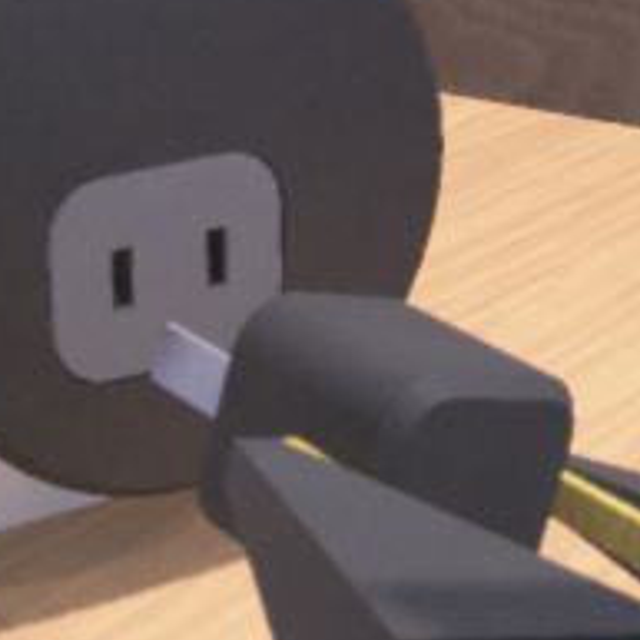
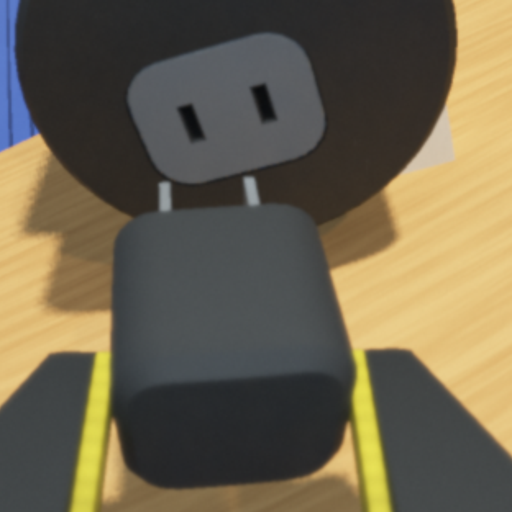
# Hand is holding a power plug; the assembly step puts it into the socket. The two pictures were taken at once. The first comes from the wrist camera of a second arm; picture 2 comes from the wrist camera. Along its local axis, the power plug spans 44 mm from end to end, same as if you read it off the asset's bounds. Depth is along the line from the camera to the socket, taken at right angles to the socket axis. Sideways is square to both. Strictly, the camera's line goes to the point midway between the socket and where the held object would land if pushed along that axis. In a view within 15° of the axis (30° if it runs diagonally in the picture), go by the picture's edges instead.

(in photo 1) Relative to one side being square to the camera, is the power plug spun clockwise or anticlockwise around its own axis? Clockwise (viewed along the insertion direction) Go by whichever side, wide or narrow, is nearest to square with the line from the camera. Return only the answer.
anticlockwise
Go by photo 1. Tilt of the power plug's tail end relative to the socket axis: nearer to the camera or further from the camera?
further
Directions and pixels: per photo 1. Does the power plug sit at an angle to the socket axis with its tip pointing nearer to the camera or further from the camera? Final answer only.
nearer
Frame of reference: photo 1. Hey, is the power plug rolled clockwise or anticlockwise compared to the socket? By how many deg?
clockwise, 17°
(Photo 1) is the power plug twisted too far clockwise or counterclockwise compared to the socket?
clockwise
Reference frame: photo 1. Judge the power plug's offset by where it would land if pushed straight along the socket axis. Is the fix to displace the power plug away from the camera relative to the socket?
Yes
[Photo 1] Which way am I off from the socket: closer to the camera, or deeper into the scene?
Closer to the camera.
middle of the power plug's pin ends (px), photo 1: (205, 351)
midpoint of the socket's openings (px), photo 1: (170, 268)
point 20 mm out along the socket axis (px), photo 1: (262, 320)
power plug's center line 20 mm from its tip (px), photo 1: (318, 417)
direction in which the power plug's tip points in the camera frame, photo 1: [-0.59, -0.33, 0.74]
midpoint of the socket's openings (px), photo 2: (227, 114)
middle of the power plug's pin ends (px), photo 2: (207, 195)
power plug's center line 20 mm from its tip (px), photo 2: (218, 287)
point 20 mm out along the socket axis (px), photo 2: (228, 183)
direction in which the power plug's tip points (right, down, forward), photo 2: [-0.08, -0.55, 0.83]
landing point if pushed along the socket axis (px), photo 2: (208, 140)
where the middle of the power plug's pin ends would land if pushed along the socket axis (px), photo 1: (136, 309)
